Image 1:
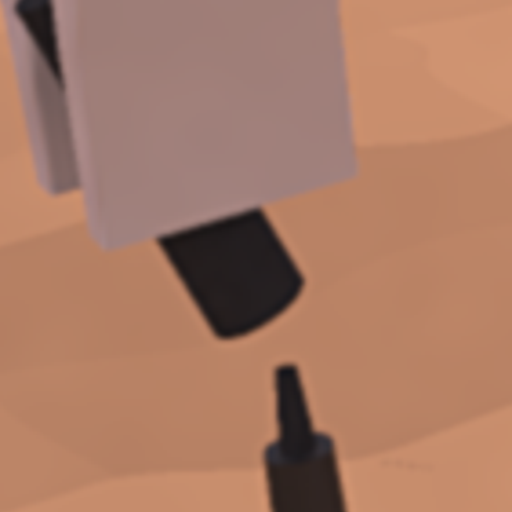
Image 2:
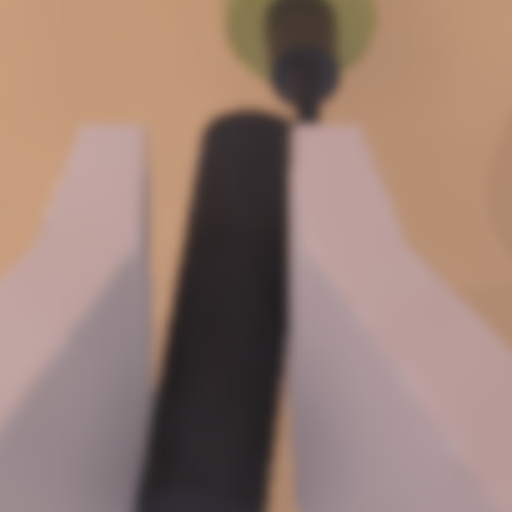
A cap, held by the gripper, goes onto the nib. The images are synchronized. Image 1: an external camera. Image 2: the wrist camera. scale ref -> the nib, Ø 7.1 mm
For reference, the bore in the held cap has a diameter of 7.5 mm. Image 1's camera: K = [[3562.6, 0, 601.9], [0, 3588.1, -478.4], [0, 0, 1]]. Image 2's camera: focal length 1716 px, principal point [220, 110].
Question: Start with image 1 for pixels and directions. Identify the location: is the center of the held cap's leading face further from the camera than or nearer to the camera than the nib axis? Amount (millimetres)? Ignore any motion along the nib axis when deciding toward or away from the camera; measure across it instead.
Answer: 4.3 mm further
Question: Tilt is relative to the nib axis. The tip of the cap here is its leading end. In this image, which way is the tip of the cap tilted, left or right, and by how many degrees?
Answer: Right, 21 degrees
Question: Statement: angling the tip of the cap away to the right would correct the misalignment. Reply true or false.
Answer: false
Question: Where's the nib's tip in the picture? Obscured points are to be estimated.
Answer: [285, 368]
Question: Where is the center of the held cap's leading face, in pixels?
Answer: [260, 308]
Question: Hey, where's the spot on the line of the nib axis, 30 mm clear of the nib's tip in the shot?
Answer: [233, 44]
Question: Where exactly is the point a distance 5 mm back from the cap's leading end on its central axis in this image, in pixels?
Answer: [232, 262]
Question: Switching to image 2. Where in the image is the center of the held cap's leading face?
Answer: [256, 143]
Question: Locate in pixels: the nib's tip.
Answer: [308, 118]
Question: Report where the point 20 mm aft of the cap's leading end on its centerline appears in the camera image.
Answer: [226, 344]
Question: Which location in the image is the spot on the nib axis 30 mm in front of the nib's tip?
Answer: [328, 328]
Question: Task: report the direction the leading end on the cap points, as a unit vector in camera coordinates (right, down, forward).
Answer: [0.13, -0.74, 0.66]
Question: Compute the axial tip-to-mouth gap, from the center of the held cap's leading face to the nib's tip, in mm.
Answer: 4.1
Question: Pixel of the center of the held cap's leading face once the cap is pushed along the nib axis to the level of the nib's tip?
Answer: [255, 119]
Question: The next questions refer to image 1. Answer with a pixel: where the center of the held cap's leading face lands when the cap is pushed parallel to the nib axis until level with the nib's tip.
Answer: [267, 351]
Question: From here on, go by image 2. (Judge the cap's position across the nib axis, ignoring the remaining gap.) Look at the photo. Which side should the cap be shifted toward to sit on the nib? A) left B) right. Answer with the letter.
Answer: B
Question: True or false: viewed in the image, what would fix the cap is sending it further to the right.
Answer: True
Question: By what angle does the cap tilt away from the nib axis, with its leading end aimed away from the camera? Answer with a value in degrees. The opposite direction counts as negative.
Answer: -19
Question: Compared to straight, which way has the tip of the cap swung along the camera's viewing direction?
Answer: Toward the camera
